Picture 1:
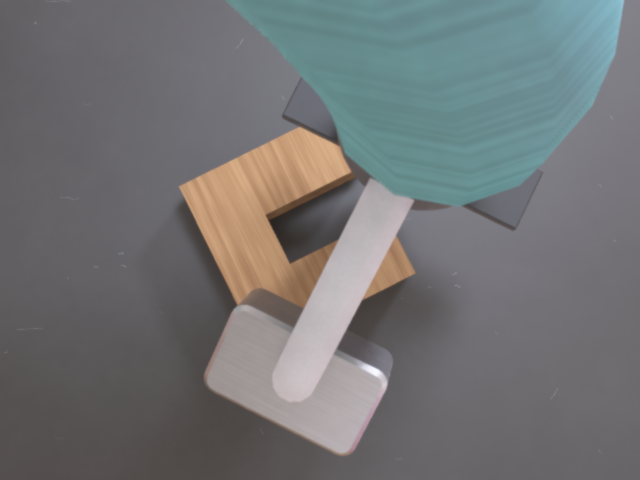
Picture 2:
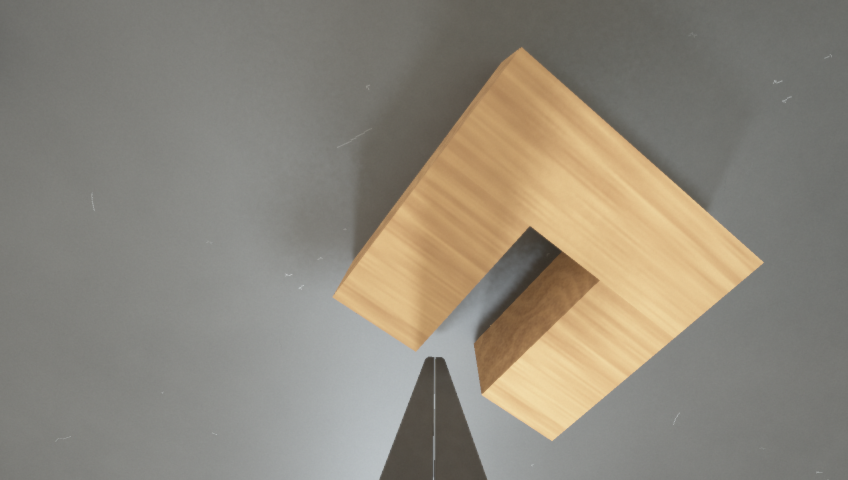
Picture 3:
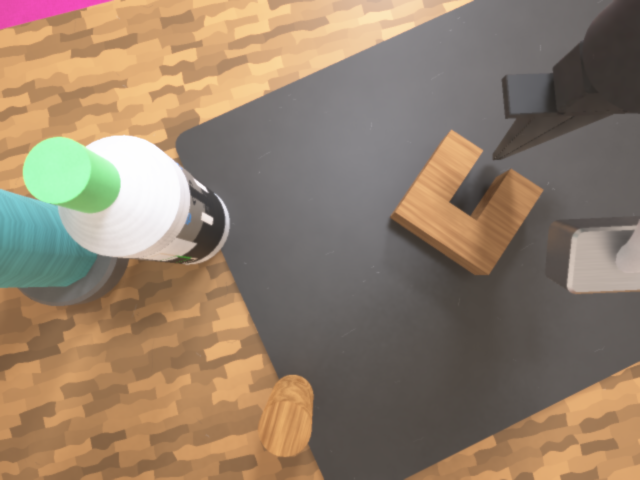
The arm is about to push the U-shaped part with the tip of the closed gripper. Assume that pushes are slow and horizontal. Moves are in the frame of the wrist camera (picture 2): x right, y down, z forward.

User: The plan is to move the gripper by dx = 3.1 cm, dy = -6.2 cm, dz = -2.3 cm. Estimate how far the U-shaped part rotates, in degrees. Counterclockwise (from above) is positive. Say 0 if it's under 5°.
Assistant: -11

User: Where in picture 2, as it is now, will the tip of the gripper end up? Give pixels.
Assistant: (548, 163)
